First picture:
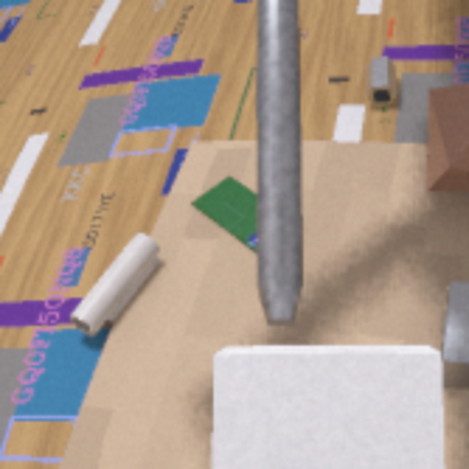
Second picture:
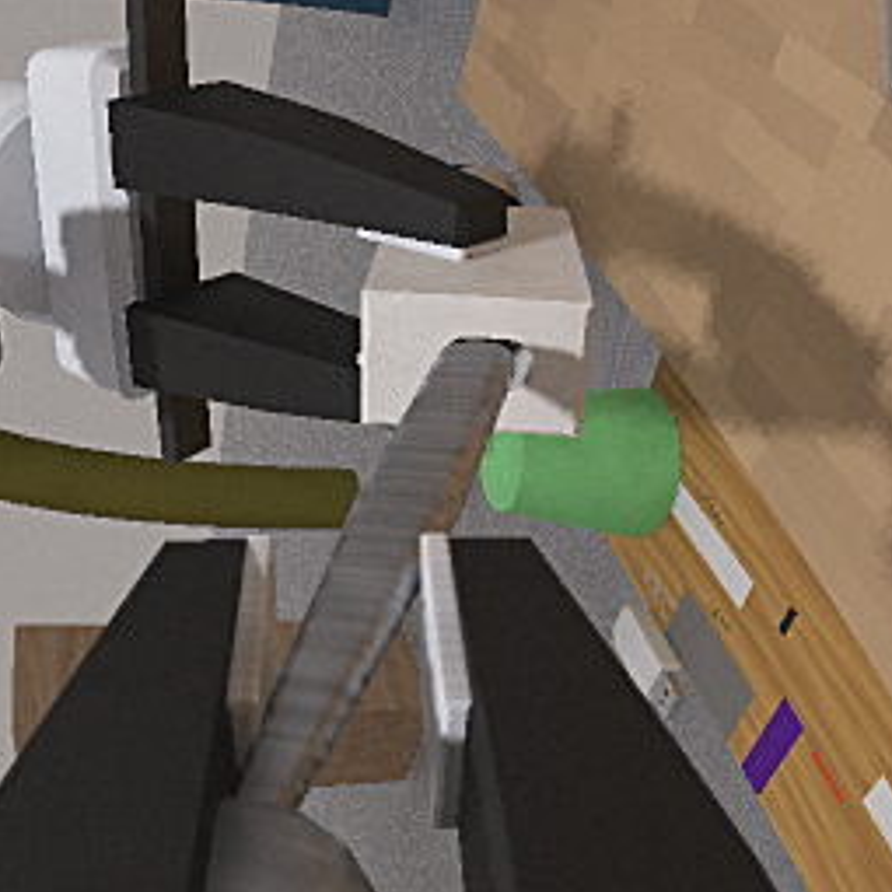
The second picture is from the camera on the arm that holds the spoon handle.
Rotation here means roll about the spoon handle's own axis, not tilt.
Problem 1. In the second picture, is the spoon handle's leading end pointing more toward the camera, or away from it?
away
